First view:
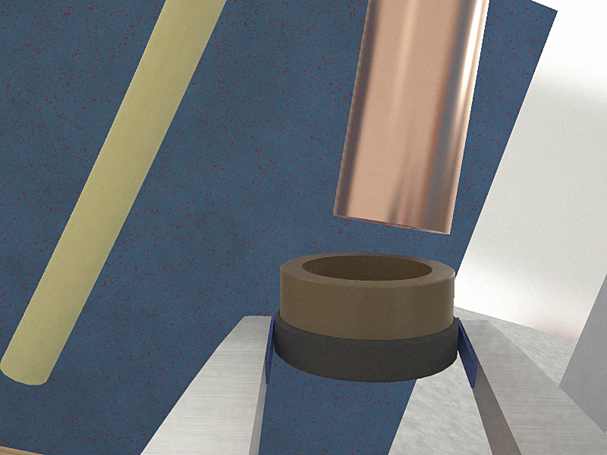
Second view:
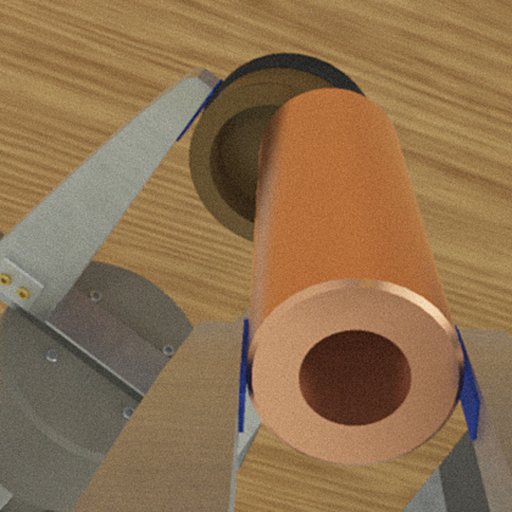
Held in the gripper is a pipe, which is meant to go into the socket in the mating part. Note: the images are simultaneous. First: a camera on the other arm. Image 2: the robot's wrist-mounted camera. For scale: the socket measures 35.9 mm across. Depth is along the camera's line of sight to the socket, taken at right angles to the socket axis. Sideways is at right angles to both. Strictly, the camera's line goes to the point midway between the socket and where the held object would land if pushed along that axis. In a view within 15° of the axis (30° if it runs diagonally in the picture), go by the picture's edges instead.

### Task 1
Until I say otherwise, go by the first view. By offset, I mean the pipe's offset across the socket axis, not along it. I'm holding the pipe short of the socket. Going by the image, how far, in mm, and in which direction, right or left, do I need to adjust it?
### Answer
6 mm, left

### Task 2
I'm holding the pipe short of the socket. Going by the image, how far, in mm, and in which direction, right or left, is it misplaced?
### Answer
6 mm, right

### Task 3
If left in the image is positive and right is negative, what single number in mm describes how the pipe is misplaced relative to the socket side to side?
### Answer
-6 mm

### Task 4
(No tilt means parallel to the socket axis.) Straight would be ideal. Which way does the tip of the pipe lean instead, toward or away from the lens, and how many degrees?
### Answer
Toward the lens, 9°

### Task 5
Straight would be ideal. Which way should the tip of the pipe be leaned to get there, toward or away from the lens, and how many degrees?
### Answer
Away from the lens, 9°

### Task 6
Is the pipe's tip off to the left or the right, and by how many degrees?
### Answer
The left, 8°

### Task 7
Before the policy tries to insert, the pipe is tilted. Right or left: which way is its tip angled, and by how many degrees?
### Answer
Left, 8 degrees

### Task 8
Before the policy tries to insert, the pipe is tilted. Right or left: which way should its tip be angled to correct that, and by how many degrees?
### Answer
Right, 8 degrees

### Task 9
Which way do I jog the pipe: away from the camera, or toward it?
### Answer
toward

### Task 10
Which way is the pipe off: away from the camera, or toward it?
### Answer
away

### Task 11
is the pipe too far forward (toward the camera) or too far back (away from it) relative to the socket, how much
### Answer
too far back, 18 mm
